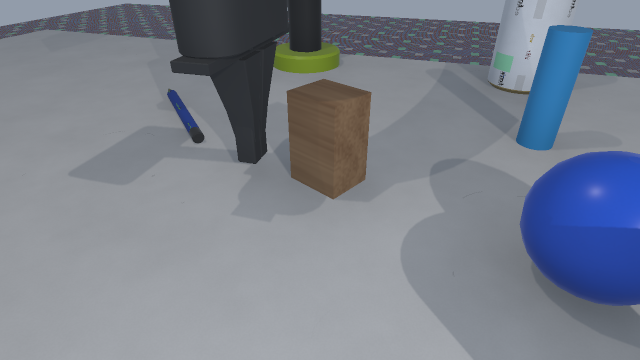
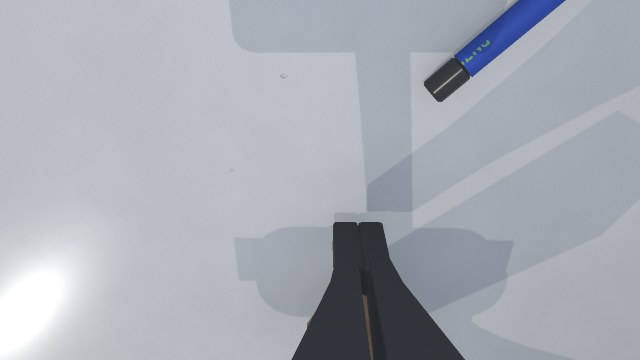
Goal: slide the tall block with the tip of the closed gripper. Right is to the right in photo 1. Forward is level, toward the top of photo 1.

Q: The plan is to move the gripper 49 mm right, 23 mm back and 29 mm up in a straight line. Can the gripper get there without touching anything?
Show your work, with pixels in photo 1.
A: Path of the gripper's tip: (253, 156) to (322, 133)
Height above the table: 10 mm to 38 mm
After 25 mm, a finger hits the tall block at (291, 89).
Answer: No.
